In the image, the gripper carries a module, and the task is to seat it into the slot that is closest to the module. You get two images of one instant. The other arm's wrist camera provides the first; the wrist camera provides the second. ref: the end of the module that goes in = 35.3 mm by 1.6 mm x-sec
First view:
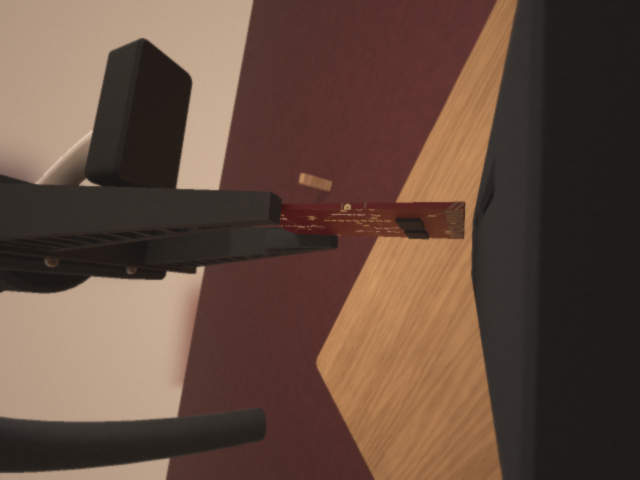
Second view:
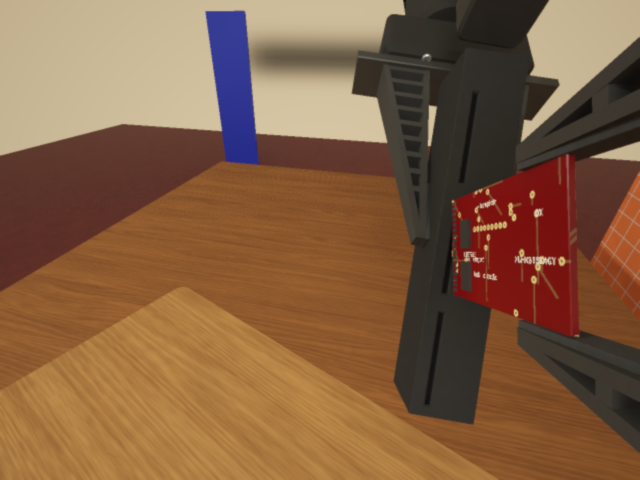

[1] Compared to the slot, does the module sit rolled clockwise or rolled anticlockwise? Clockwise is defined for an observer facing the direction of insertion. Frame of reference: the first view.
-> anticlockwise

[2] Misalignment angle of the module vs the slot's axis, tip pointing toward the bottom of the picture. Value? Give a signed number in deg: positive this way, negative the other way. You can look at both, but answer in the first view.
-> 1
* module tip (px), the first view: [464, 223]
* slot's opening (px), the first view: [475, 224]
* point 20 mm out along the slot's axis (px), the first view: [397, 224]
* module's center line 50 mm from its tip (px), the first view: [296, 221]
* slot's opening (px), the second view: [452, 247]
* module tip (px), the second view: [454, 247]
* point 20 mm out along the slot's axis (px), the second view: [476, 247]
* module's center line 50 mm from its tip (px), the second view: [540, 245]
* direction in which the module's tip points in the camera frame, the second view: [0.04, 0.03, 1.00]
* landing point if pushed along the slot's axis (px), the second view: [451, 247]
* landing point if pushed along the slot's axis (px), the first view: [475, 223]
